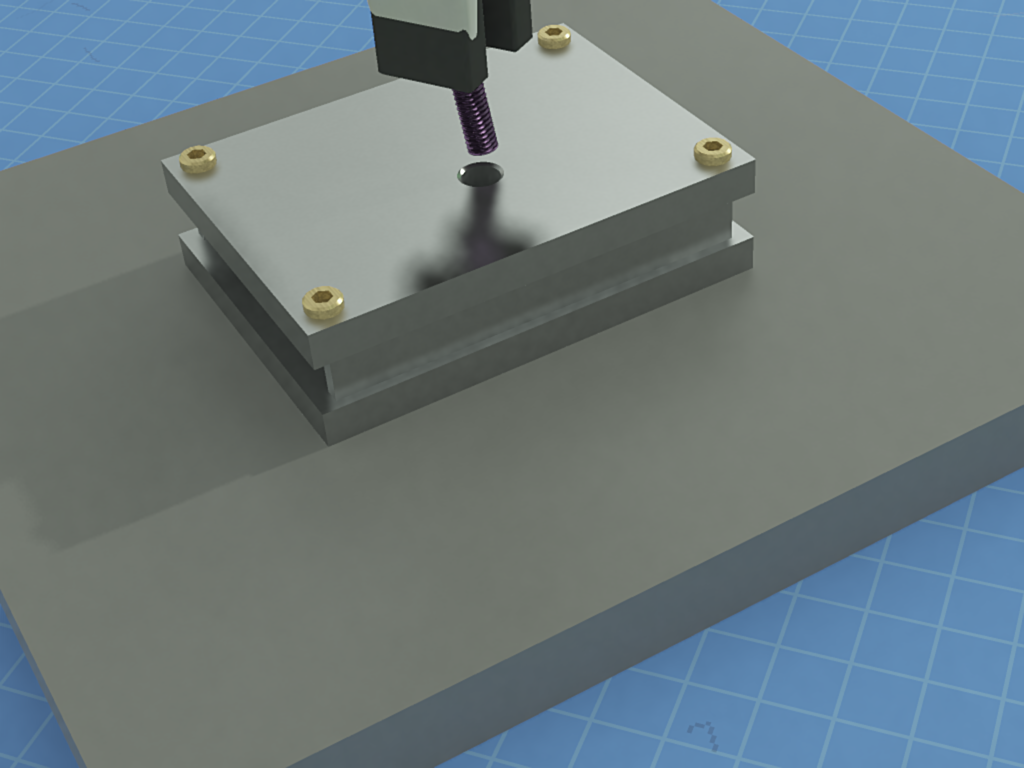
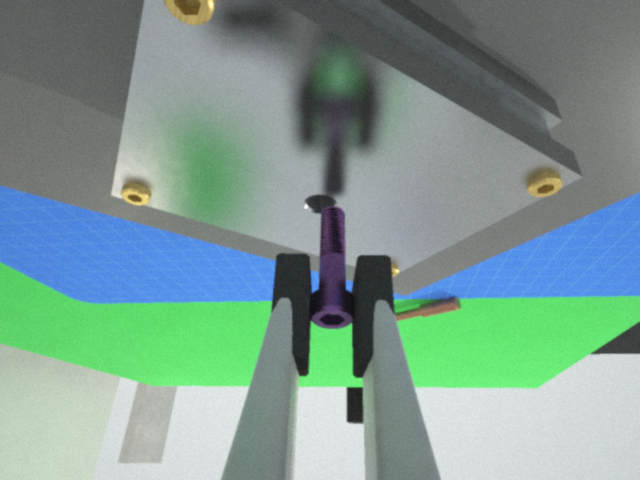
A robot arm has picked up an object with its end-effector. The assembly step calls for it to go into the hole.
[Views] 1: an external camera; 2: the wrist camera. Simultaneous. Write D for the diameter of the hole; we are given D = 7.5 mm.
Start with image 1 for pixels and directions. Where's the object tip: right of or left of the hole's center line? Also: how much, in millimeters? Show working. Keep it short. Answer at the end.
Tip at (483, 149), hole at (480, 174)
Gap along the axis ≈ 3.3 mm
Pushed straight in, it lands at (484, 164)
Its miss has a component of 5.1 px right
Scale that way ≈ 5.48 px/mm
Offset = 5.1 / 5.48 = 0.9 mm
Final answer: Right, 0.9 mm

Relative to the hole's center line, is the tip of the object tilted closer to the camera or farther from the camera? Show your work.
If it were straight, the object would be seen about 59° from end-on
It's seen about 65° from end-on
Its tail end leans 65 - 59 = 6° farther from the camera, so its tip points closer to the camera
Final answer: Closer

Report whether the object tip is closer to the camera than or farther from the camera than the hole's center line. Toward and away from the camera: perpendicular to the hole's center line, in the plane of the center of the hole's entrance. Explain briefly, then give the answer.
Image 1: tip at (483, 149), hole at (480, 174)
Image 2: tip at (332, 213), hole at (320, 204)
Let g be the gap along the axis, d the offset away from image 1's camera, and s the offset to the right in image 1
s ≈ 0.9 mm
In image 1 it looks 4.5 mm out along the axis: 0.85 g + 0.53 d = 4.5
In image 2 it looks 2.1 mm out along the axis: 0.83 g - 0.32 d + 0.46 s = 2.1
Solving: g = 3.3 mm, d = 3.2 mm
Final answer: Farther

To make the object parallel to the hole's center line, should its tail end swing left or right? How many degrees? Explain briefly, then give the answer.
Tip at (483, 149)
10 mm back along its center line: (470, 99)
If it were straight, that would be at (478, 100)
The difference has a component of 7.8 px left
At about 5.6 px/mm, that's 7.8 / 5.6 = 1.4 mm
Its tail end leans asin(1.4 / 10) = 8° that way, so its tip points right
Final answer: Right, 8 degrees
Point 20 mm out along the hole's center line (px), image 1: (471, 76)
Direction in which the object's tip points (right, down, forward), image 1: [0.21, 0.81, 0.54]
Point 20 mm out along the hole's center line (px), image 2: (317, 277)
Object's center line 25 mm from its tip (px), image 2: (332, 302)
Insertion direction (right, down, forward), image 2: [0.04, -0.87, 0.48]
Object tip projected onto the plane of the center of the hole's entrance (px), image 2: (333, 202)
